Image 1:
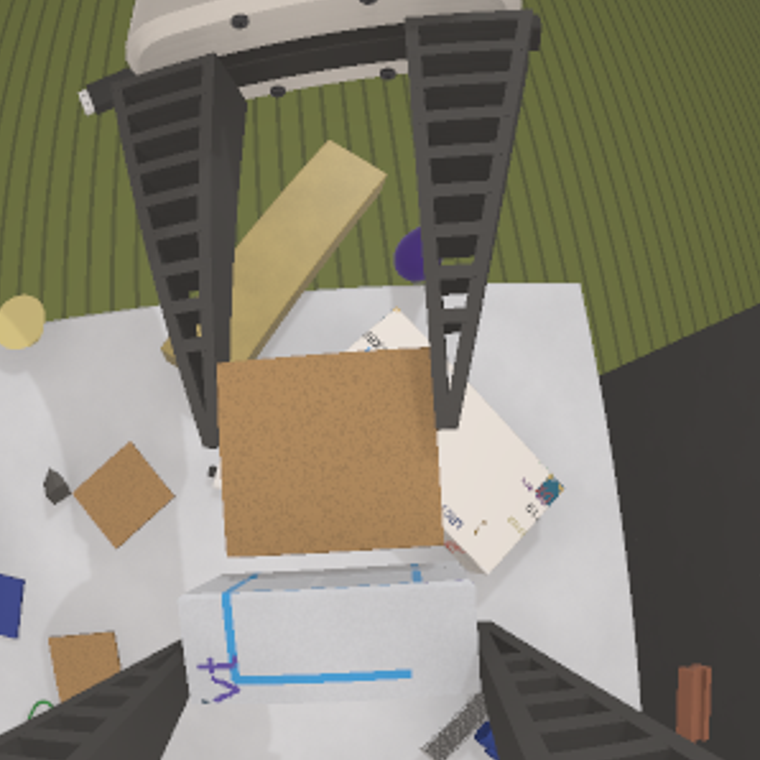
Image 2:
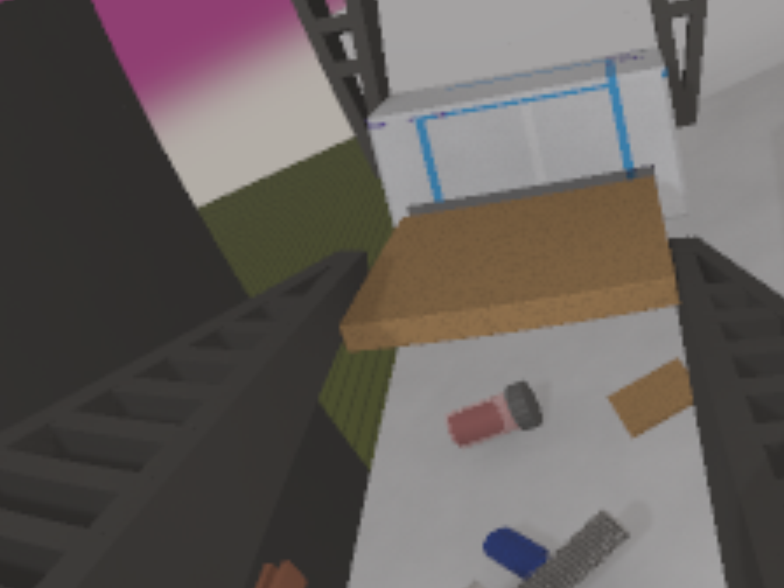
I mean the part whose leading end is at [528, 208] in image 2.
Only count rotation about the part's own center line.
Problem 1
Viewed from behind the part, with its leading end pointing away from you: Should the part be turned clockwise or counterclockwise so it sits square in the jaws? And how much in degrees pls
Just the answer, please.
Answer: 7° clockwise
